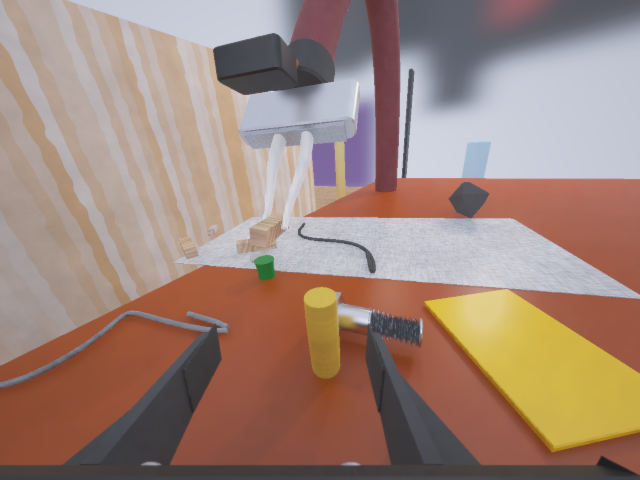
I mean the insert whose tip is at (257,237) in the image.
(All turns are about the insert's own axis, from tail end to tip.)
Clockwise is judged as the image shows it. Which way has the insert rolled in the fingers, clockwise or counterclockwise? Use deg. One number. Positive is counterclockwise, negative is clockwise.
-10

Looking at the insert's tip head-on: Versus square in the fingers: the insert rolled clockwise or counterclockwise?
clockwise

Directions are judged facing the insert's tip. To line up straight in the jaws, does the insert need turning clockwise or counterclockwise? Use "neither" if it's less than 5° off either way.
counterclockwise
